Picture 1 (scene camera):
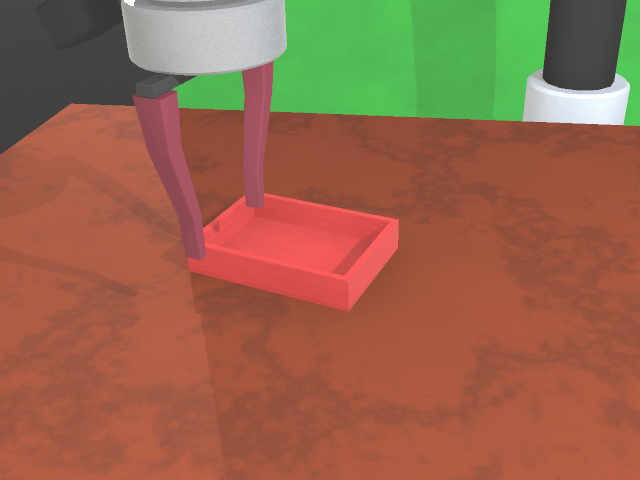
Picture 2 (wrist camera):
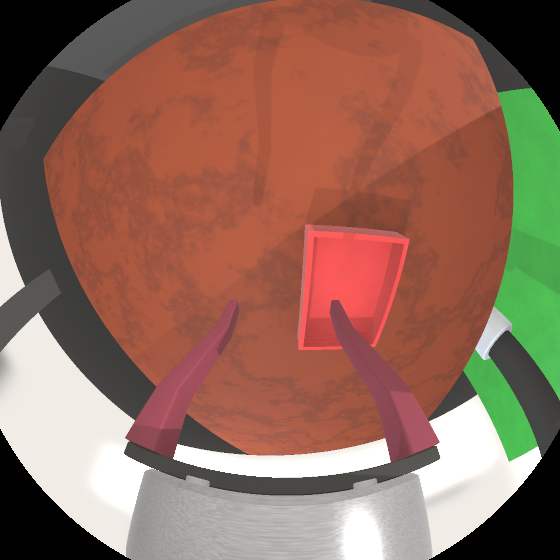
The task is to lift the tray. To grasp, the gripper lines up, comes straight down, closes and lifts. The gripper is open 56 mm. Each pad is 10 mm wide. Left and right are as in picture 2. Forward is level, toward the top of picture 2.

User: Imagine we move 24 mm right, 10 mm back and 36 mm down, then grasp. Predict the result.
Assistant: It's held firmly, and lifts cleanly.

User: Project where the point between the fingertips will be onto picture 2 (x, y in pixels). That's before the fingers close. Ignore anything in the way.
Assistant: [314, 290]

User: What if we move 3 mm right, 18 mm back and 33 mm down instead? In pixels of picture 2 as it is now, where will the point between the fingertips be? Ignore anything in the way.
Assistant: [287, 301]

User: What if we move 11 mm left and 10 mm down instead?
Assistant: [267, 298]

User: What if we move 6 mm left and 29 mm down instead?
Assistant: [276, 283]

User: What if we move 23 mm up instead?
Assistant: [284, 332]

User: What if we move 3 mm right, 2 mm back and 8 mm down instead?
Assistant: [288, 301]

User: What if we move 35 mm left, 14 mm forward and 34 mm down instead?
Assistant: [236, 263]

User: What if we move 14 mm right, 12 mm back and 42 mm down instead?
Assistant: [301, 289]
